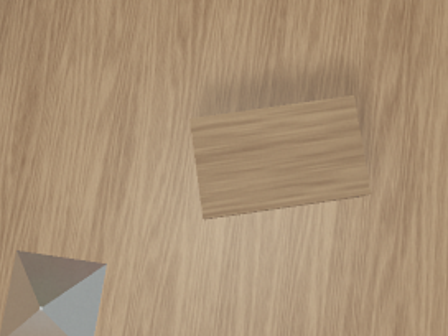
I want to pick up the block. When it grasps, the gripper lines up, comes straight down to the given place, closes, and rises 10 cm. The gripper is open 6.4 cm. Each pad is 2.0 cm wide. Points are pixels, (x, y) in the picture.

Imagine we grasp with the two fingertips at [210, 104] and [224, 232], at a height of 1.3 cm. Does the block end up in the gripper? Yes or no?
Yes
